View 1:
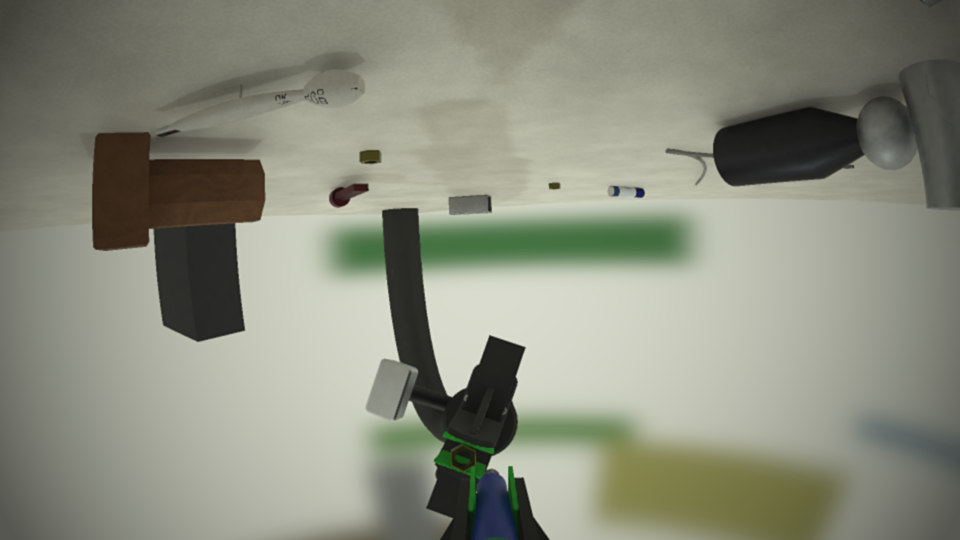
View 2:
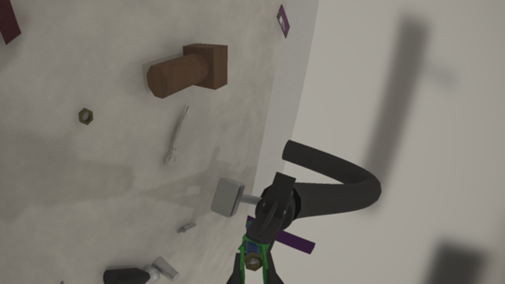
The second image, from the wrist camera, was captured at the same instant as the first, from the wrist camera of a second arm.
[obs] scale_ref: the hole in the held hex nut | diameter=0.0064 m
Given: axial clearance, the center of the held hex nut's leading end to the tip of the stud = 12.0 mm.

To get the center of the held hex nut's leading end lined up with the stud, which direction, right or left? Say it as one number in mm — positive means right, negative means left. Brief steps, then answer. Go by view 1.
Leading end at (463, 458), stud at (491, 476)
Gap along the axis ≈ 12.0 mm
Pushed straight on, it lands at (461, 465)
Its miss has a component of 30.2 px left
Scale that way ≈ 2.82 px/mm
Offset = 30.2 / 2.82 = 10.7 mm
Final answer: 10.7

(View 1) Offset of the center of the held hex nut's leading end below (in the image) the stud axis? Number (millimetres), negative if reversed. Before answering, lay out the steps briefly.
Leading end at (463, 458), stud at (491, 476)
Gap along the axis ≈ 12.0 mm
Pushed straight on, it lands at (461, 465)
Its miss has a component of 10.8 px toward the top of the picture
Scale that way ≈ 2.63 px/mm
Offset = 10.8 / 2.63 = 4.1 mm
Final answer: -4.1
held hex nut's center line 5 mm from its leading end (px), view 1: (463, 456)
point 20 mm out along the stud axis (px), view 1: (490, 464)
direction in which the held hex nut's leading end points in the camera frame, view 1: [0.04, -0.28, -0.96]
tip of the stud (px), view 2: (253, 265)
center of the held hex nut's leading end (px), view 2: (253, 259)
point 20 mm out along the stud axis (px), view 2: (254, 282)
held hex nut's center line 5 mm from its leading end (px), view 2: (253, 263)
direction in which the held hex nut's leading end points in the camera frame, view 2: [-0.05, 0.09, 0.99]
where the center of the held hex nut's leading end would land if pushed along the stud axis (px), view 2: (252, 250)
